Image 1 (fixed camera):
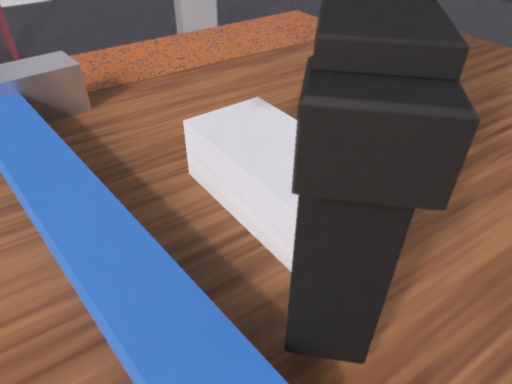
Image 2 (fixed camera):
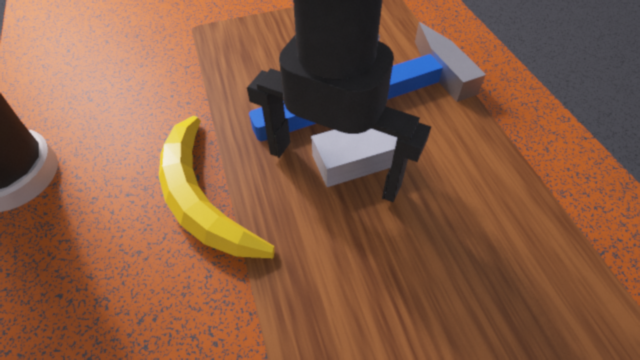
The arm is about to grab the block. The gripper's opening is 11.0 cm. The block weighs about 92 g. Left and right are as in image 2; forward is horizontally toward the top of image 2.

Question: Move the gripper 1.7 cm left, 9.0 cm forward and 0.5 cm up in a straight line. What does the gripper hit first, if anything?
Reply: The hammer
